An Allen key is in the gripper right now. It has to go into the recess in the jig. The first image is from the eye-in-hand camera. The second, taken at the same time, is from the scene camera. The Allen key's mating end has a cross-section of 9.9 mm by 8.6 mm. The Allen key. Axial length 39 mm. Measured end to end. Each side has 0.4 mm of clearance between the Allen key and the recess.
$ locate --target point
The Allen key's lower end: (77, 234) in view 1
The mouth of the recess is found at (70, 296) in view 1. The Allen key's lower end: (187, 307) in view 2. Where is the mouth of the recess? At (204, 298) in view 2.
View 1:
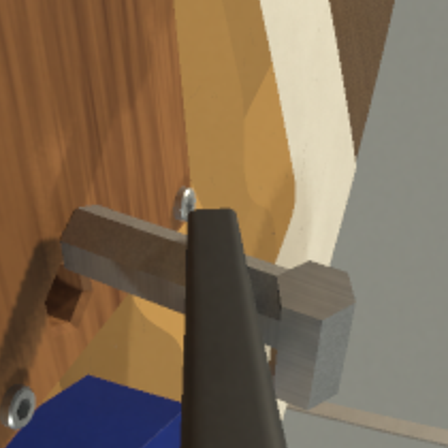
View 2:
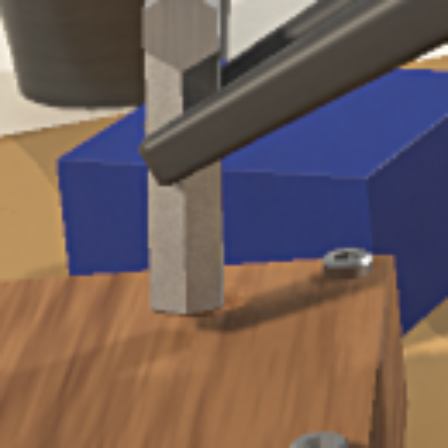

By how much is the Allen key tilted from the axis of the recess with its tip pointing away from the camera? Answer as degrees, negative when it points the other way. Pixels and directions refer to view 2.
-5
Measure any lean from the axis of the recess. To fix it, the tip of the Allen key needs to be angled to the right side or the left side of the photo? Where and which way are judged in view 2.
It needs to be angled to the right side.
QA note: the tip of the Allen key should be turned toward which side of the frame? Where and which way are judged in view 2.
Right
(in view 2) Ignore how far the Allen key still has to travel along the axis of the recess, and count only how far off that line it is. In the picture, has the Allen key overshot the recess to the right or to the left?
It has overshot to the left.
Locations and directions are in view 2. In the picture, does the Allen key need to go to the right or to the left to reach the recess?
It needs to go to the right.
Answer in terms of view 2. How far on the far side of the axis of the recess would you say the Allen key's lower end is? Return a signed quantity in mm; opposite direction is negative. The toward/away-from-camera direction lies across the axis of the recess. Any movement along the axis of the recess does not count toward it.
-11
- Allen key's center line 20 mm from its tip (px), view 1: (207, 281)
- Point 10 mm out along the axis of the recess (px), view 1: (129, 311)
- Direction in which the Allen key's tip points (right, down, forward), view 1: [-0.86, -0.28, 0.43]
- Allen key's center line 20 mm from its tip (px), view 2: (184, 141)
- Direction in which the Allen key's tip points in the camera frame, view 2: [0.02, 1.00, 0.07]
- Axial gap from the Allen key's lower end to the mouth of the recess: 3 mm
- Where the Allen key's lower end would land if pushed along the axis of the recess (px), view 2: (190, 331)
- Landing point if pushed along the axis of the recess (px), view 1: (59, 231)
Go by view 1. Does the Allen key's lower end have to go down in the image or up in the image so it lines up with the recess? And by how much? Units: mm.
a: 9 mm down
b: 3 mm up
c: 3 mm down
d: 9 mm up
a
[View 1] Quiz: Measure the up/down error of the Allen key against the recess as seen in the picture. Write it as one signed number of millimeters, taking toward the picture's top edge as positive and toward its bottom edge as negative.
+9 mm
